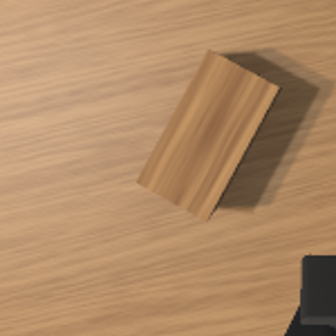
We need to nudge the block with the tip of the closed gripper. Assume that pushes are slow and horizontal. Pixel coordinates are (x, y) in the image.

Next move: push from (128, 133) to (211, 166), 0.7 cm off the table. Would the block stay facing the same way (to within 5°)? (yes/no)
no
